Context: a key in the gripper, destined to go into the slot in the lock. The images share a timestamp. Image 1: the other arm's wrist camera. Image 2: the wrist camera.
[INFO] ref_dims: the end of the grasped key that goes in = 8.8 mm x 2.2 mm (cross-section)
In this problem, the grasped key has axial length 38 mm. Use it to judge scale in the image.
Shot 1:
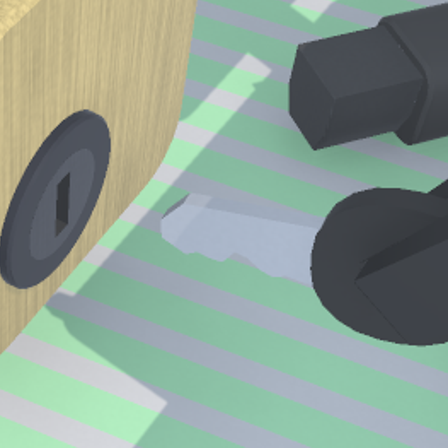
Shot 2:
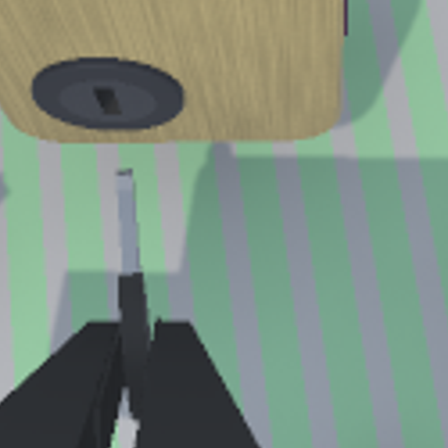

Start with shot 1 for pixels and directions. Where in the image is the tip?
[164, 223]

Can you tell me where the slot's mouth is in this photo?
[62, 205]

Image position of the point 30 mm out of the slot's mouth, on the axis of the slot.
[279, 312]

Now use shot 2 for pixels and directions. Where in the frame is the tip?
[125, 174]

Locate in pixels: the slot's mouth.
[108, 101]

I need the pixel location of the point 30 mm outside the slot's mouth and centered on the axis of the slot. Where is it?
[96, 291]

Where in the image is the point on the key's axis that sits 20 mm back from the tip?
[133, 293]

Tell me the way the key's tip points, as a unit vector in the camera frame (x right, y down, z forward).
[-0.11, -0.85, 0.51]

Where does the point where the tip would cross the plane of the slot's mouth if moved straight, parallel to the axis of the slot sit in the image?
[129, 98]

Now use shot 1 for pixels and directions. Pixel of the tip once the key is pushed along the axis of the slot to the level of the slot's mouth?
[77, 181]

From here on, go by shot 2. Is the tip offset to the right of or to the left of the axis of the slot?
Right

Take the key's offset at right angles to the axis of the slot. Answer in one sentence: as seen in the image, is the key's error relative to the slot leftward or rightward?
Its error is rightward.

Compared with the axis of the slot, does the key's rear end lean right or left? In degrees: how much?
Right, 6°

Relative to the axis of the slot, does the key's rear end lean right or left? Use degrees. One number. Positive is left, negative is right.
-6

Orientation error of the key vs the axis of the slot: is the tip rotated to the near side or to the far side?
Far side

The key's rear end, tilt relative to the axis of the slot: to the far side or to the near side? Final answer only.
Near side

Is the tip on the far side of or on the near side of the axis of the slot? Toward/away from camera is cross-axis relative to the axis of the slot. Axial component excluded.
Near side

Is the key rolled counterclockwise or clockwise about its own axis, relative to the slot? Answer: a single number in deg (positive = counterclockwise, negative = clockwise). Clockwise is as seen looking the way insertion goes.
-5

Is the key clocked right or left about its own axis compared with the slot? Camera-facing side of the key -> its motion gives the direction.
Right

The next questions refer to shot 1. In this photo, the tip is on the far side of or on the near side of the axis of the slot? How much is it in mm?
Far side, 1 mm

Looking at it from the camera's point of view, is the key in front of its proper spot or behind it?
behind

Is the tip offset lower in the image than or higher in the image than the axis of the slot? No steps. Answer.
Higher

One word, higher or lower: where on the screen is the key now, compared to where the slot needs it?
higher
